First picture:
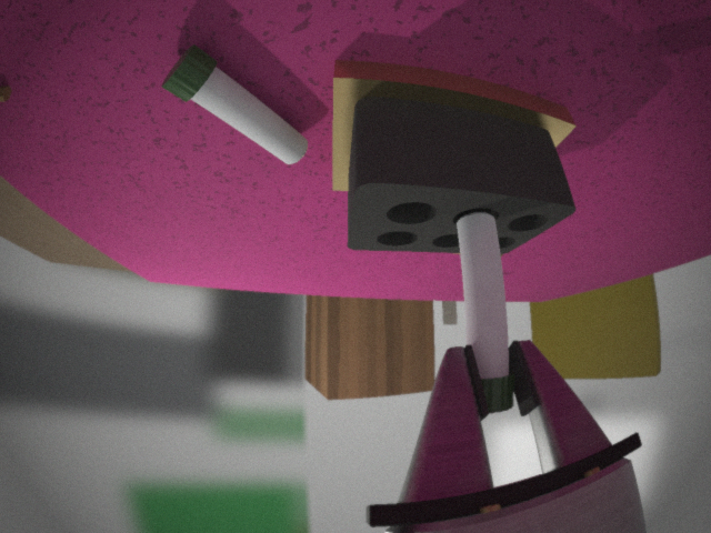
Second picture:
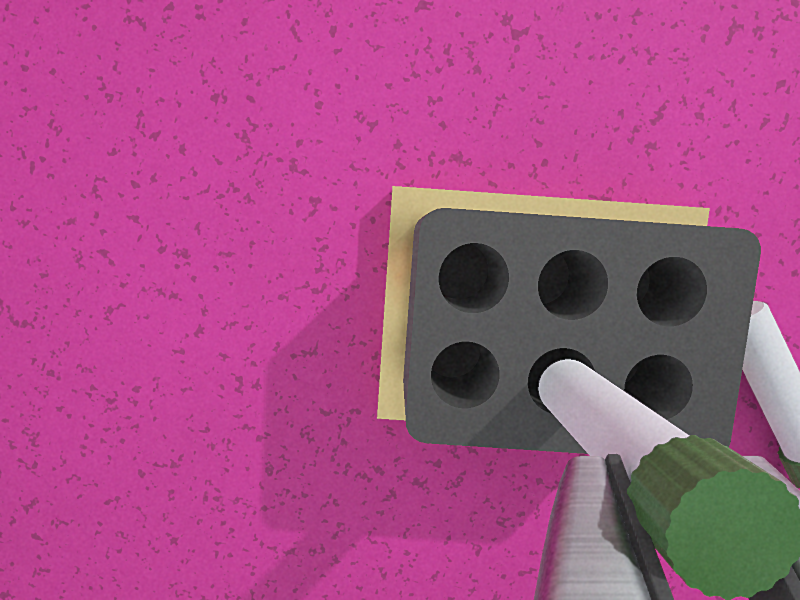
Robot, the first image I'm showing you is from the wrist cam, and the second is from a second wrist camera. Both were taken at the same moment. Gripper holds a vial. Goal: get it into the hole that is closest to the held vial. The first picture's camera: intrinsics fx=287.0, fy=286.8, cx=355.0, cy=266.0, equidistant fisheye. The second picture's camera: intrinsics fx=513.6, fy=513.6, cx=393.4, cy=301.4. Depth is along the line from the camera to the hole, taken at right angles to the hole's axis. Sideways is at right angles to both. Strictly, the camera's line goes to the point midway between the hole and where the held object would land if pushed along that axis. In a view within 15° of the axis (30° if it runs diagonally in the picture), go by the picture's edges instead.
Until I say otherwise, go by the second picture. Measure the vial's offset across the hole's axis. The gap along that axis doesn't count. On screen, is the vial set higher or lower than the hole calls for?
lower

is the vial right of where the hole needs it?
yes
